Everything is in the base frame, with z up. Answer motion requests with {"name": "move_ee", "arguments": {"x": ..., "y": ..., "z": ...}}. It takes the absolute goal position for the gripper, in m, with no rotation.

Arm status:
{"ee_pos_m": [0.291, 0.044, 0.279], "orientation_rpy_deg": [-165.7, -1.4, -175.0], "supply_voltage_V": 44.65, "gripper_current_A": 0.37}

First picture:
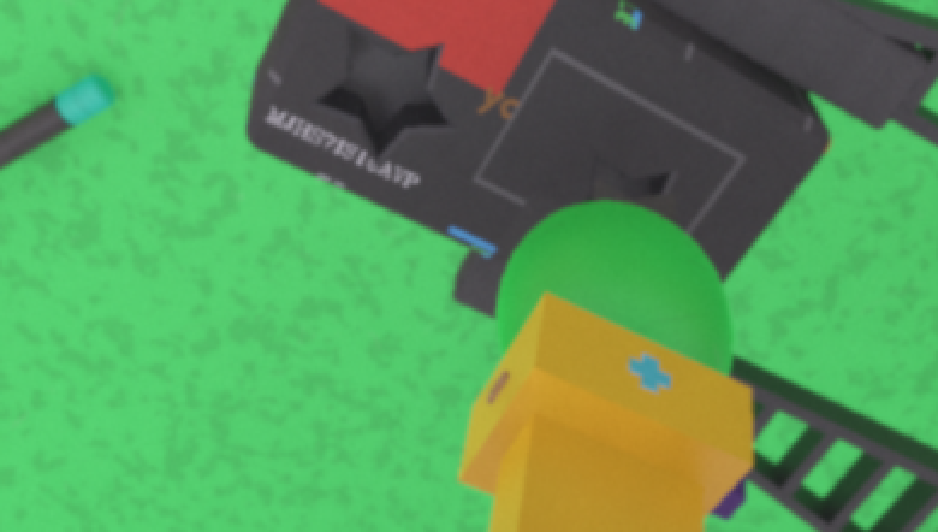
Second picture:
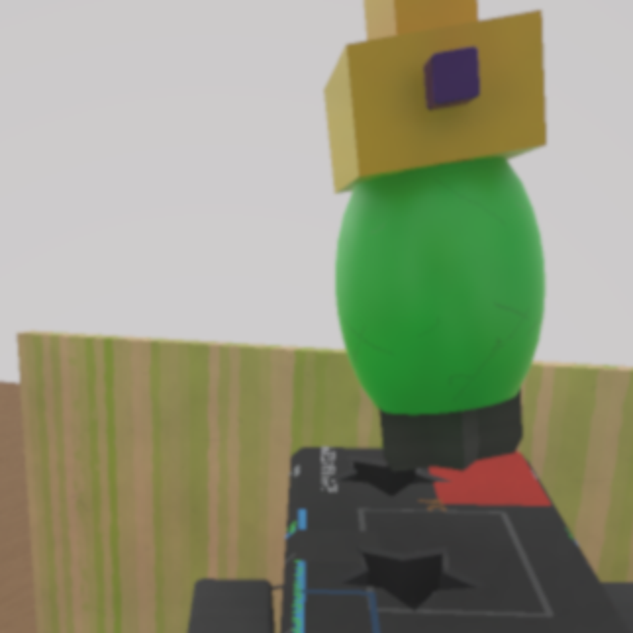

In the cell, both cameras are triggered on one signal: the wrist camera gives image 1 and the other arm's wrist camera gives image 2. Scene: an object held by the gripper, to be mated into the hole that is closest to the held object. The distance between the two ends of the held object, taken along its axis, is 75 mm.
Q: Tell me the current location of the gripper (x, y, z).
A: [0.291, 0.044, 0.279]

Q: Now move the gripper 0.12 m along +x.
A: {"name": "move_ee", "arguments": {"x": 0.411, "y": 0.044, "z": 0.279}}
